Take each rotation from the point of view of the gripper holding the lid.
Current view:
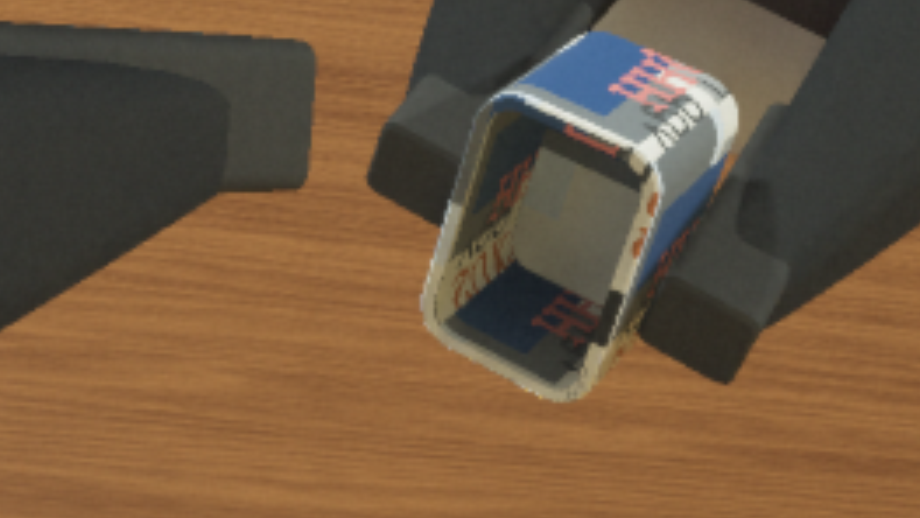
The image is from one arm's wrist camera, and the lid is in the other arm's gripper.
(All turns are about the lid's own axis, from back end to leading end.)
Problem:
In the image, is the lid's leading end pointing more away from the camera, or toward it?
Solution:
toward

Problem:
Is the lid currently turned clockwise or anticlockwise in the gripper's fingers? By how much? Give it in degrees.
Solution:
6.7 deg clockwise

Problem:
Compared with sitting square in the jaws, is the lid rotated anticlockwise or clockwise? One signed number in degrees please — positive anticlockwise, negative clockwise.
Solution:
-6.7
